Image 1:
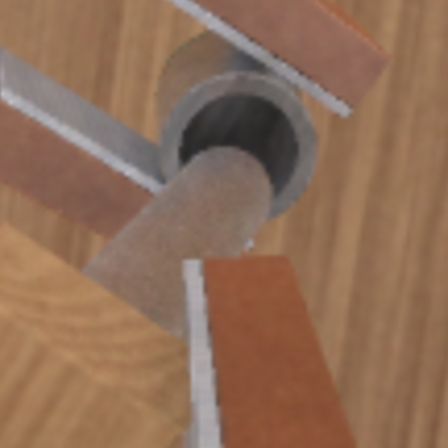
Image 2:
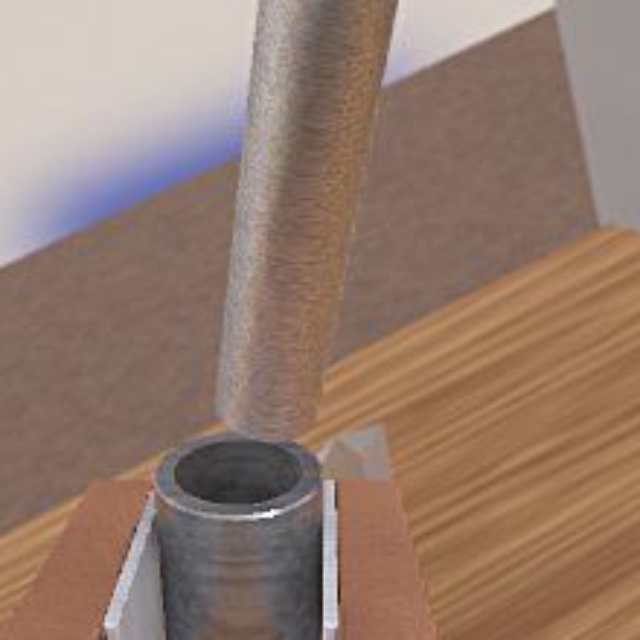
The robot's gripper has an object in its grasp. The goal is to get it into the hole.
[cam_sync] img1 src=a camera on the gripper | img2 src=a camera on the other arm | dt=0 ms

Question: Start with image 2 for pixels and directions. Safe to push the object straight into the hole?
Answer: Not yet. Swing the object's back end 7 degrees left and 14 degrees to the far side, pivoting on its leading end. Move the object 0.004 m left. Then push it straight in.
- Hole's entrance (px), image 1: (238, 152)
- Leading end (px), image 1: (225, 193)
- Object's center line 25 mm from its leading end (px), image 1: (176, 251)
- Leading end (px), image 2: (267, 406)
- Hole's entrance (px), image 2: (238, 471)
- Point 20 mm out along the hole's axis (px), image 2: (233, 312)
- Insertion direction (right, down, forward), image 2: [-0.01, 0.82, 0.58]
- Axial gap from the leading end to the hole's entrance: 0.009 m
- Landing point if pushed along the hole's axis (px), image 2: (268, 472)
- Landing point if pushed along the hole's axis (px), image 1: (221, 174)
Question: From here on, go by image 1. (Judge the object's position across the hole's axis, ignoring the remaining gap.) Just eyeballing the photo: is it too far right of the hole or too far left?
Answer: It's too far left.
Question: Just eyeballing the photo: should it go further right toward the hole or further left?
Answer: It should go further right.
